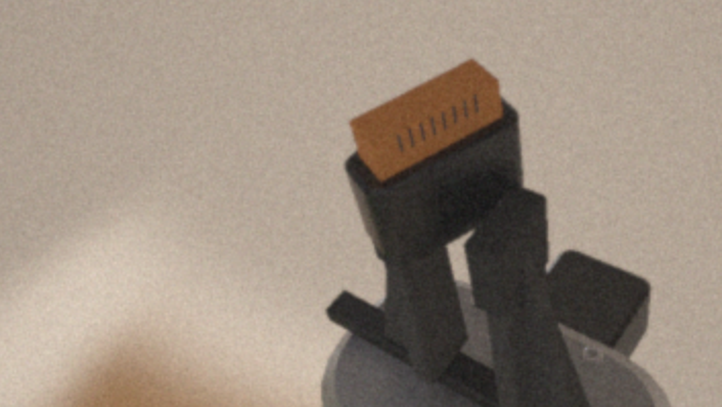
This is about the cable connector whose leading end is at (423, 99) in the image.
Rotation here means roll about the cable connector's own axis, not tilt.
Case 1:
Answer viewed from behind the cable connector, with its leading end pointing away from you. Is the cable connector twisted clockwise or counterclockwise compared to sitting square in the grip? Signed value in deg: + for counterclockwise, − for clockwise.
+23

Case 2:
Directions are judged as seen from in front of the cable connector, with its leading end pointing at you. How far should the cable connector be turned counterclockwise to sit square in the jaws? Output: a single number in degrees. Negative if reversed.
+23
